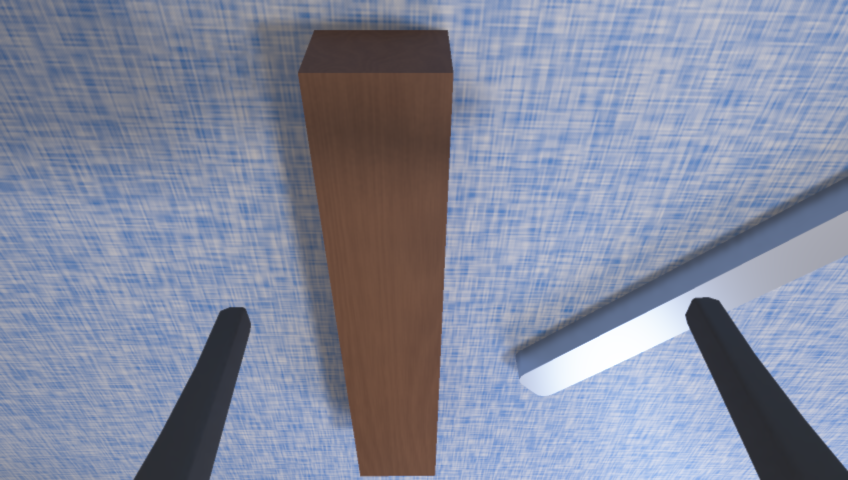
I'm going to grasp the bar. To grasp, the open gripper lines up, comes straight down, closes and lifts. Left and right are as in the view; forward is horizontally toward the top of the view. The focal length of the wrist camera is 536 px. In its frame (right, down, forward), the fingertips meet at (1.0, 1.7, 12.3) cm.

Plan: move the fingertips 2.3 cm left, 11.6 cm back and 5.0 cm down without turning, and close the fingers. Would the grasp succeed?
No.
